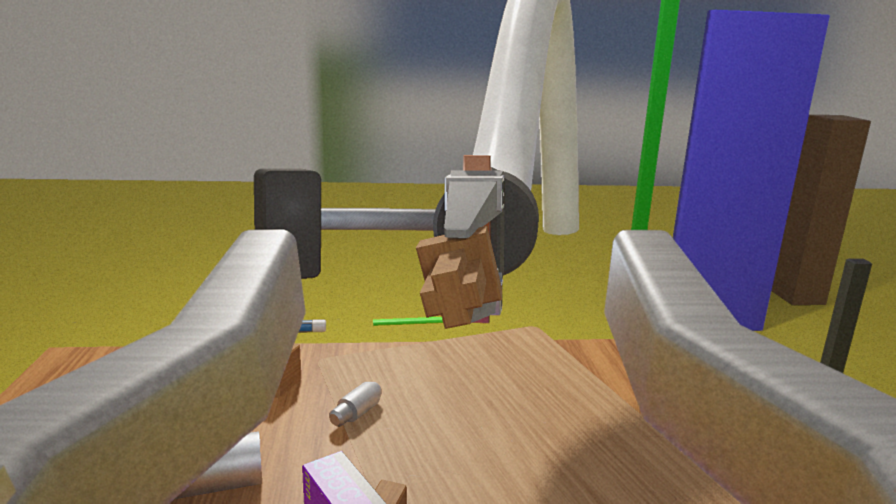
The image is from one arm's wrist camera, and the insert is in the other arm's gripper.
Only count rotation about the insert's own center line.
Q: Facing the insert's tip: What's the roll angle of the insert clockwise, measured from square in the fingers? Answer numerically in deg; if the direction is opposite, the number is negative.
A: -14

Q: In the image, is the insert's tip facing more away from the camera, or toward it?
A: Toward

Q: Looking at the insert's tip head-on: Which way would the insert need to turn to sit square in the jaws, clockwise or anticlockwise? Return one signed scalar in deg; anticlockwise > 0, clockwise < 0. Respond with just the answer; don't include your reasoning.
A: -14
